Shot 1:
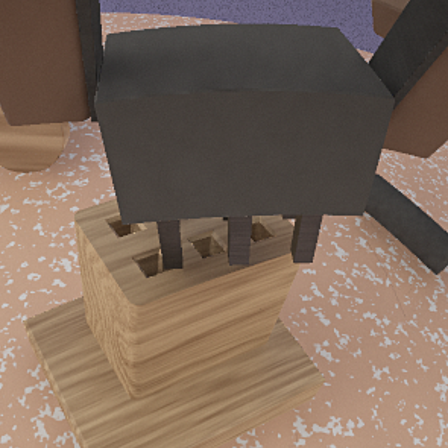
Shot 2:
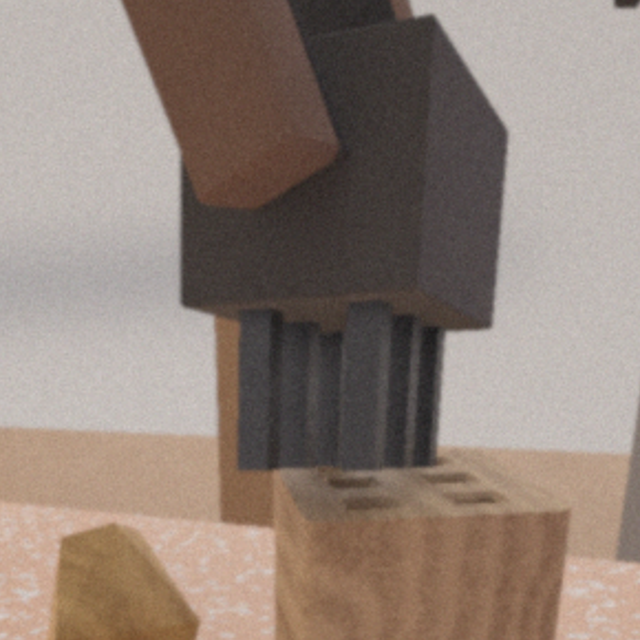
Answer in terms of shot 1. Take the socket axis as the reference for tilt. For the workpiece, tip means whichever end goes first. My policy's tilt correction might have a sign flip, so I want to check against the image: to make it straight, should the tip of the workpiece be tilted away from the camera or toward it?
The tip should be tilted toward the camera.

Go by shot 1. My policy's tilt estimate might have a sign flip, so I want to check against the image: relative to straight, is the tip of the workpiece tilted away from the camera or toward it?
The tip is tilted away from the camera.

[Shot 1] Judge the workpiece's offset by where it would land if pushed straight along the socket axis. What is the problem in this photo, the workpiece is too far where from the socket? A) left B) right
B

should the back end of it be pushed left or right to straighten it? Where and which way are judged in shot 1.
right

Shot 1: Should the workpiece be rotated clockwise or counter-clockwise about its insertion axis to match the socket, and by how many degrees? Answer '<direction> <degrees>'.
counter-clockwise 27.2

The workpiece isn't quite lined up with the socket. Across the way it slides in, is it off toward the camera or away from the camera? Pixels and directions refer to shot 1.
toward

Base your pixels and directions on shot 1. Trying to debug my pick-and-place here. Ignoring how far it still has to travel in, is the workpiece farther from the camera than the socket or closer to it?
Closer

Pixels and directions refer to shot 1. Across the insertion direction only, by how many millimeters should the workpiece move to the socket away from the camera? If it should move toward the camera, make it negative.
+3 mm
